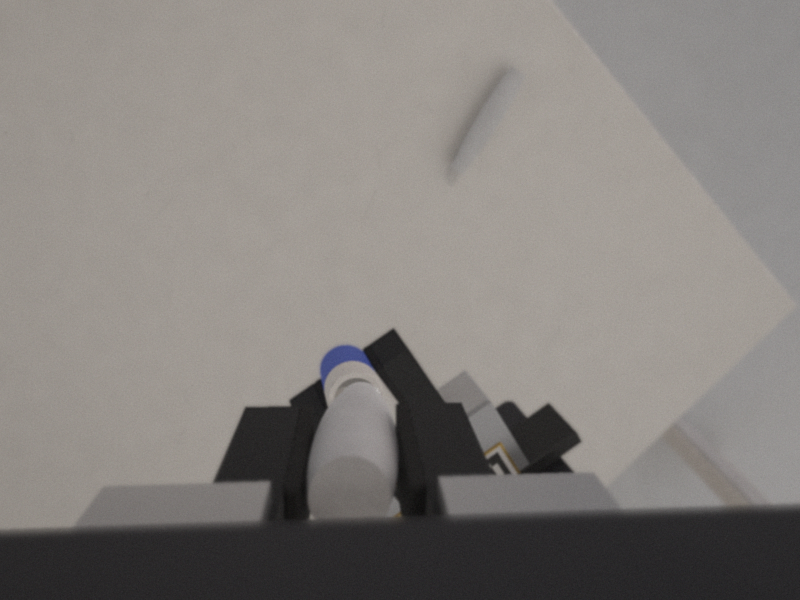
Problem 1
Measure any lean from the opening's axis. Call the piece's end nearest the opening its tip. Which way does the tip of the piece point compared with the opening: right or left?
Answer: Right
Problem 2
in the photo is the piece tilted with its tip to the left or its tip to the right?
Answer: right
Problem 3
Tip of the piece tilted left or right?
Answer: Right
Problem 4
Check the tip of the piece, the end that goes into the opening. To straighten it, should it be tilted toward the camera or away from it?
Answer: Toward the camera
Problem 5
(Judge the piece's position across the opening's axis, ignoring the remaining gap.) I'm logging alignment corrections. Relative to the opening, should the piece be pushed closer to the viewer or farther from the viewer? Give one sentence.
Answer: It should be pushed farther from the viewer.
